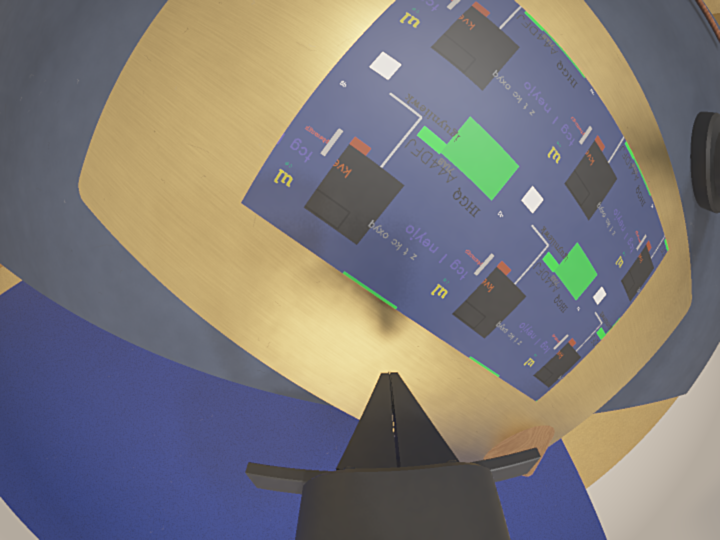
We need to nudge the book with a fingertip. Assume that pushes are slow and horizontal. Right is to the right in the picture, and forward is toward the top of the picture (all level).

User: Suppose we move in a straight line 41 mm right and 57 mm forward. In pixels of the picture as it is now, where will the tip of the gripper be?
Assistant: (483, 282)

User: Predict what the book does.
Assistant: It slides along with almost no turn.

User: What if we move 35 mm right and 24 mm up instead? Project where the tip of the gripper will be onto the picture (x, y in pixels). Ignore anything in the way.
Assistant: (461, 405)

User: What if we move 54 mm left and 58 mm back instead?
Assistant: (304, 431)

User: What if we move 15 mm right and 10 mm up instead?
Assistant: (419, 389)
